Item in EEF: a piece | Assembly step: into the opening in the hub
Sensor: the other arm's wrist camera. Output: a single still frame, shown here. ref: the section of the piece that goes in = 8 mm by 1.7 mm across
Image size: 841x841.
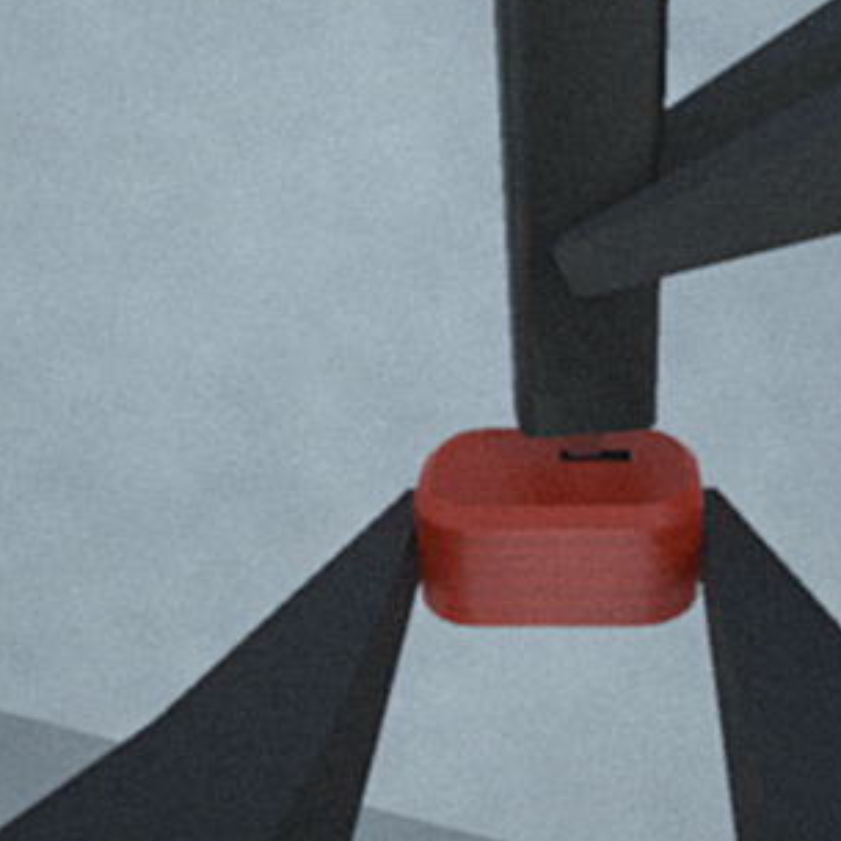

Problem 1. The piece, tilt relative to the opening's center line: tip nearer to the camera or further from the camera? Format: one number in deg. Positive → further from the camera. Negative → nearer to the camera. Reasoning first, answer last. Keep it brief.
If it were straight, the piece would be seen about 58° from end-on
It's seen about 64° from end-on
Its back end leans 64 - 58 = 6° further from the camera, so its tip points nearer to the camera
Final answer: -6

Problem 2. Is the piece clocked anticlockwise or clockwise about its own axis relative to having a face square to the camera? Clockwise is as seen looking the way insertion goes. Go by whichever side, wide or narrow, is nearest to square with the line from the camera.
Anticlockwise

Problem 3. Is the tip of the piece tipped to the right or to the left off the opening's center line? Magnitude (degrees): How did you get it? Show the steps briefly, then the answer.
Tip at (584, 453)
50 mm back along its center line: (579, 53)
If it were straight, that would be at (580, 60)
The difference has a component of 0.5 px to the left
At about 8.95 px/mm, that's 0.5 / 8.95 = 0.1 mm
Its back end leans asin(0.1 / 50) = 0° that way
Final answer: 0 degrees

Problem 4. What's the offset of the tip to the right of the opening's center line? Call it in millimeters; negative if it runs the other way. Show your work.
Tip at (584, 453), opening at (596, 455)
Gap along the axis ≈ 0.2 mm
Pushed straight in, it lands at (584, 455)
Its miss has a component of 11.9 px to the left
Scale that way ≈ 7.9 px/mm
Offset = 11.9 / 7.9 = 1.5 mm
Final answer: -1.5

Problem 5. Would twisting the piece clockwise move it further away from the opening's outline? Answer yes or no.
No

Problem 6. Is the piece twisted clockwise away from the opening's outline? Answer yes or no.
No

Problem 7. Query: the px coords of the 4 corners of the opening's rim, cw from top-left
(560, 449), (632, 449), (632, 461), (559, 461)
